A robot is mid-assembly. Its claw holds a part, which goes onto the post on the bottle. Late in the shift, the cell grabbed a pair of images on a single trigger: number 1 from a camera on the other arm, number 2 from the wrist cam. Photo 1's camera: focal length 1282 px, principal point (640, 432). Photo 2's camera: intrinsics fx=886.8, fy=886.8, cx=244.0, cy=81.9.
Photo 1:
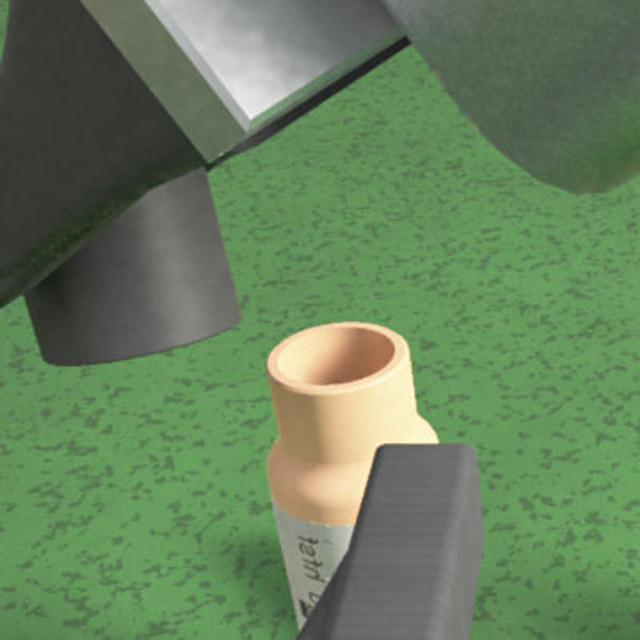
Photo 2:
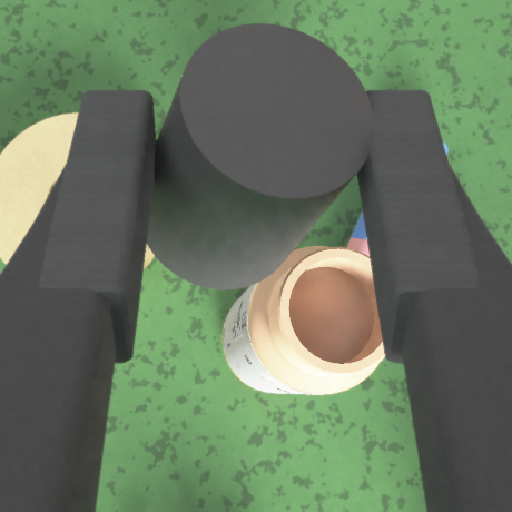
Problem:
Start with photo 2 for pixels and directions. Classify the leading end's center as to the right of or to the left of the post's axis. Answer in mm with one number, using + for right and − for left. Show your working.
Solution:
Leading end at (217, 210), post at (340, 309)
Gap along the axis ≈ 10.0 mm
Pushed straight on, it lands at (213, 222)
Its miss has a component of 125.4 px left
Scale that way ≈ 6.13 px/mm
Offset = 125.4 / 6.13 = 20.5 mm
Answer: -20.5
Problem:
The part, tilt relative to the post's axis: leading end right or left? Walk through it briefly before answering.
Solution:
Leading end at (217, 210)
30 mm back along its center line: (275, 112)
If it were straight, that would be at (234, 163)
The difference has a component of 42.9 px right
At about 8.07 px/mm, that's 42.9 / 8.07 = 5.3 mm
Its back end leans asin(5.3 / 30) = 10° that way, so its leading end points left
Answer: Left
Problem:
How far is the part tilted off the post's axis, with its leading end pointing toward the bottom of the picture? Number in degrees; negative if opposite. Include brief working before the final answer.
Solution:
Leading end at (217, 210)
30 mm back along its center line: (275, 112)
If it were straight, that would be at (234, 163)
The difference has a component of 55.9 px toward the top of the picture
At about 7.83 px/mm, that's 55.9 / 7.83 = 7.1 mm
Its back end leans asin(7.1 / 30) = 14° that way, so its leading end points toward the bottom of the picture
Answer: +14
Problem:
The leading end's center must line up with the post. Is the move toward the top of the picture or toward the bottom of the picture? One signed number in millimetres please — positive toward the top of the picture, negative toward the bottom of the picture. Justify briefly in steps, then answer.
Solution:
Leading end at (217, 210), post at (340, 309)
Gap along the axis ≈ 10.0 mm
Pushed straight on, it lands at (213, 222)
Its miss has a component of 85.8 px toward the top of the picture
Scale that way ≈ 6.25 px/mm
Offset = 85.8 / 6.25 = 13.7 mm
Answer: -13.7
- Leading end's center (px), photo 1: (145, 338)
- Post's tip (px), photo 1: (337, 355)
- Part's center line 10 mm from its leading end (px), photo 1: (124, 263)
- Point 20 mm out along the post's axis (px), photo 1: (315, 226)
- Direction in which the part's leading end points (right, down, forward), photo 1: [0.15, 0.94, 0.31]
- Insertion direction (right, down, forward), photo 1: [0.01, 0.83, 0.55]
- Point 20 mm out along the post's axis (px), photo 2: (368, 297)
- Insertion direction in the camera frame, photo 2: [-0.09, 0.33, 0.94]
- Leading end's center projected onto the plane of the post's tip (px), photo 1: (161, 402)
